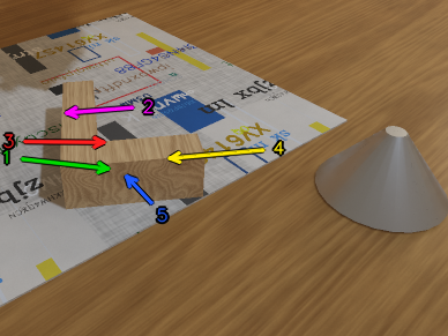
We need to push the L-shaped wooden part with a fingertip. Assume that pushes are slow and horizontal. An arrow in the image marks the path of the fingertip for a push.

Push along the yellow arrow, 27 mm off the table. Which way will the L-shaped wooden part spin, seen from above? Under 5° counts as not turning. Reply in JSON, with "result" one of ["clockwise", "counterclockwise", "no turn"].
{"result": "clockwise"}
